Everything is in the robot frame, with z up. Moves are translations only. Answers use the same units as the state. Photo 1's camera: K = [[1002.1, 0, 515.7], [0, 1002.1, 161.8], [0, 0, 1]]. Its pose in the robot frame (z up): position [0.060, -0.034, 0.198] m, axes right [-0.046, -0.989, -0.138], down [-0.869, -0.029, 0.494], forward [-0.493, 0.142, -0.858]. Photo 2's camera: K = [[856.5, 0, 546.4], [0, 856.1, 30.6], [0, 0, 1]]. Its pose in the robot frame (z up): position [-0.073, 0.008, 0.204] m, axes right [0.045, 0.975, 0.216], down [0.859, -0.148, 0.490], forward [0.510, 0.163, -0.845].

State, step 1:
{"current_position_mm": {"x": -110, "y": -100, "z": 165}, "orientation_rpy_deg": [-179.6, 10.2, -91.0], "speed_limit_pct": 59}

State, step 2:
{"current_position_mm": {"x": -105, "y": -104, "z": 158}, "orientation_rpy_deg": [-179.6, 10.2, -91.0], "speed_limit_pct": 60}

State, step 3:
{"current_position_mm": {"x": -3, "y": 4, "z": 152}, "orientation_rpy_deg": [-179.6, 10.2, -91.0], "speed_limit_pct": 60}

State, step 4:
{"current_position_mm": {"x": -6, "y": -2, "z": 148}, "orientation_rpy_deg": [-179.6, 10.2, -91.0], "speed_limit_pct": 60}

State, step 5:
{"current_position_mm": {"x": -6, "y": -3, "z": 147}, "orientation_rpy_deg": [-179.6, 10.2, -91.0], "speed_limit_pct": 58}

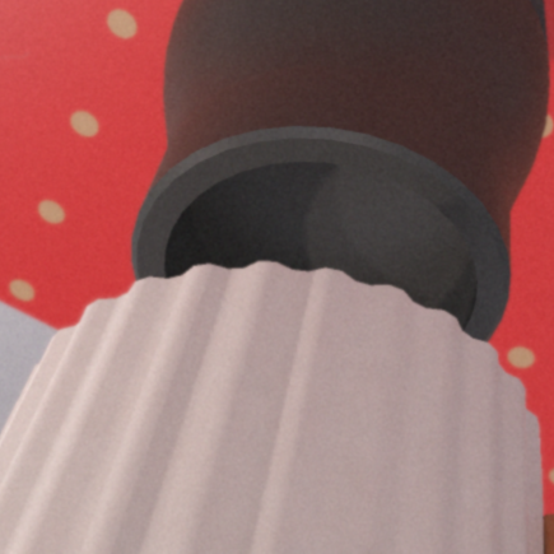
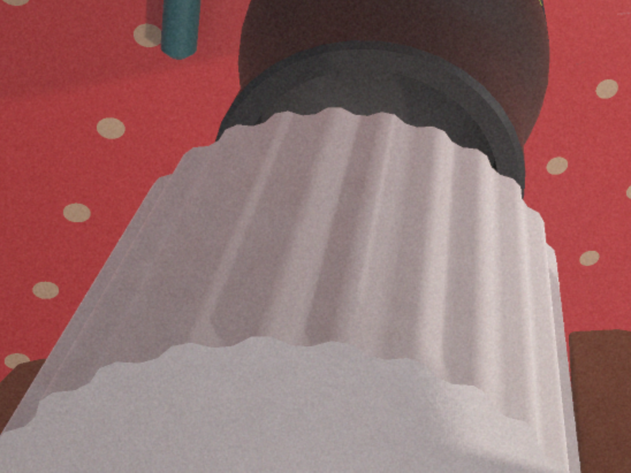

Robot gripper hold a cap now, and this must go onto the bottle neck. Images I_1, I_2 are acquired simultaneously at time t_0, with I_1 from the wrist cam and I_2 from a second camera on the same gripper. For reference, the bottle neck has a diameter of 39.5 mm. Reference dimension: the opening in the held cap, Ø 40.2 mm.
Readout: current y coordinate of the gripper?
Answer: -3 mm
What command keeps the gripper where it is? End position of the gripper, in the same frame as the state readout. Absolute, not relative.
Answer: {"x": -6, "y": -3, "z": 147}
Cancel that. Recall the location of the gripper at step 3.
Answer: {"x": -3, "y": 4, "z": 152}
